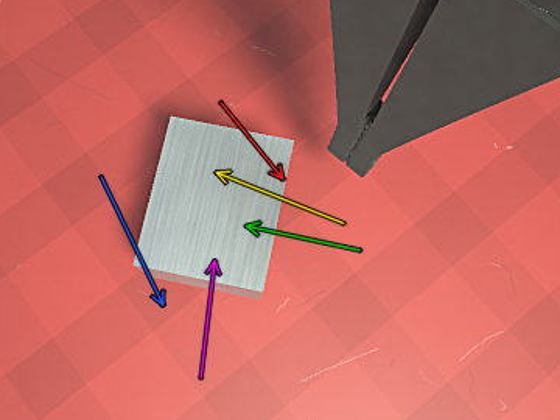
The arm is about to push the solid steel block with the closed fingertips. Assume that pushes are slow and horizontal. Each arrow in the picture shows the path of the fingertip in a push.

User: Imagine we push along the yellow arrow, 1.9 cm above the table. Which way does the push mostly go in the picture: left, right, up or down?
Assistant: left

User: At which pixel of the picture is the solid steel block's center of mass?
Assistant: (217, 212)

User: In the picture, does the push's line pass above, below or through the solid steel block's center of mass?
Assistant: Above it

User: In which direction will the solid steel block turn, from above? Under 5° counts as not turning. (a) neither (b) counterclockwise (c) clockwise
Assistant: b
